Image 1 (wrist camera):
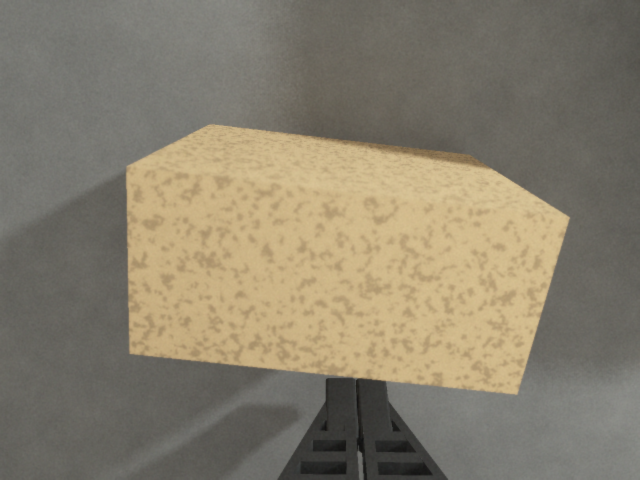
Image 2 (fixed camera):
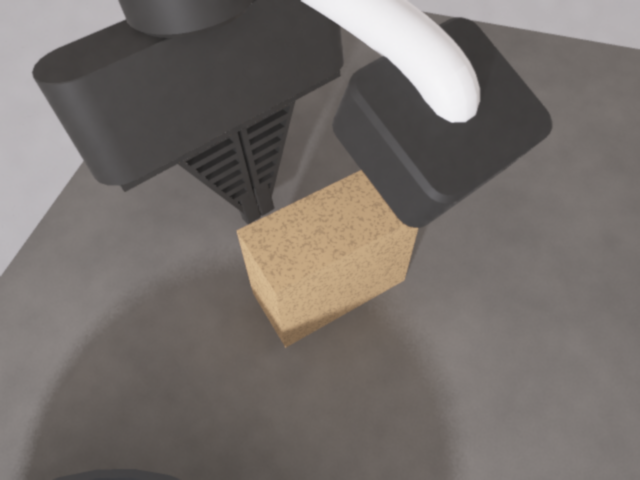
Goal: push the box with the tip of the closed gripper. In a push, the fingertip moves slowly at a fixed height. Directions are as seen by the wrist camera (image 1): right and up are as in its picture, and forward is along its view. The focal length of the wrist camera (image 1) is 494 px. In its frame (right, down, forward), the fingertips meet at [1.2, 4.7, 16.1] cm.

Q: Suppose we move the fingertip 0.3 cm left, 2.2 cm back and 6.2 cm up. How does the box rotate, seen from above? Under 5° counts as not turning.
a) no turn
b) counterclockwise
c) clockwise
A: b

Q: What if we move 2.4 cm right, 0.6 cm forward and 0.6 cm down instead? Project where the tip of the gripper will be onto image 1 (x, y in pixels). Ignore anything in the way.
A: [425, 397]

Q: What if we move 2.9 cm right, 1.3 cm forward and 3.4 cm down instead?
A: [434, 470]

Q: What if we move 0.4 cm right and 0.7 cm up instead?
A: [368, 364]

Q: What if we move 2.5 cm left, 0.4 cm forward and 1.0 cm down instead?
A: [279, 413]

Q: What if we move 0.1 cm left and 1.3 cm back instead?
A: [355, 399]
